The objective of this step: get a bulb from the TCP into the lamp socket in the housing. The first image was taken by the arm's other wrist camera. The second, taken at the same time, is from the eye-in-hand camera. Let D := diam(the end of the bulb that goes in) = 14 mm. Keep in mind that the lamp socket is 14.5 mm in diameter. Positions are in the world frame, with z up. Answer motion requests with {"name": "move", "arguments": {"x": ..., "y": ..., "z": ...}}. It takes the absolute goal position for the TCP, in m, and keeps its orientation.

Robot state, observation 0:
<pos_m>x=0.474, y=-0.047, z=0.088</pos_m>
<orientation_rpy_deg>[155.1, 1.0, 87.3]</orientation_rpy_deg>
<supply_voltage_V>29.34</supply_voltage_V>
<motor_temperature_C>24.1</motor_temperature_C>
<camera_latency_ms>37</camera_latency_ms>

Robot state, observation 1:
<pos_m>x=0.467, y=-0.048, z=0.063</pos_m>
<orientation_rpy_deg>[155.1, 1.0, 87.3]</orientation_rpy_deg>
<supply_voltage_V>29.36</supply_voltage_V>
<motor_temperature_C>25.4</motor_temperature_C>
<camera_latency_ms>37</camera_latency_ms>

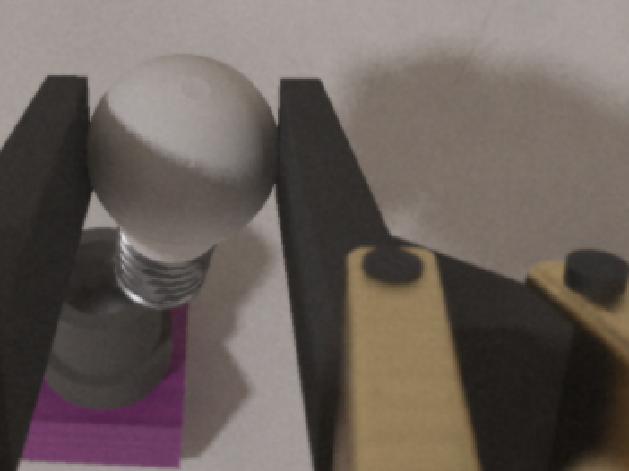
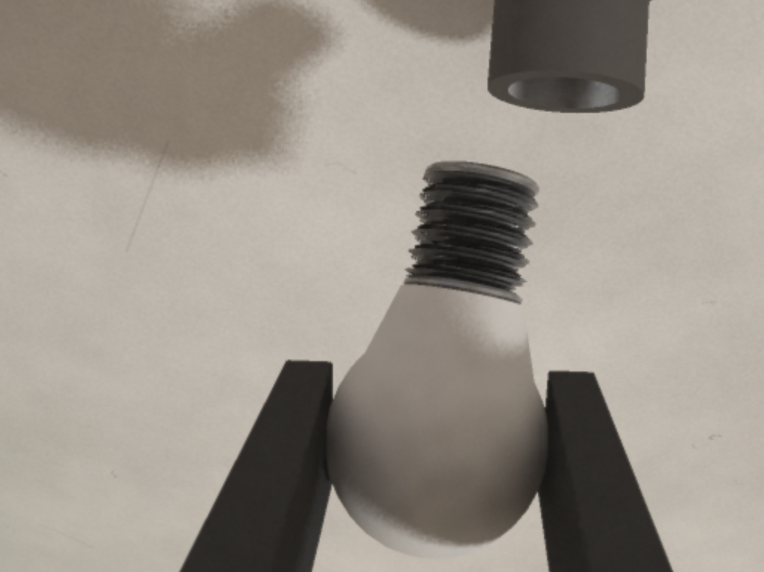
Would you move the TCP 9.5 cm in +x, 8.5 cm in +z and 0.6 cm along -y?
{"name": "move", "arguments": {"x": 0.562, "y": -0.054, "z": 0.148}}
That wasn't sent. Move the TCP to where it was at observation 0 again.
{"name": "move", "arguments": {"x": 0.474, "y": -0.047, "z": 0.088}}
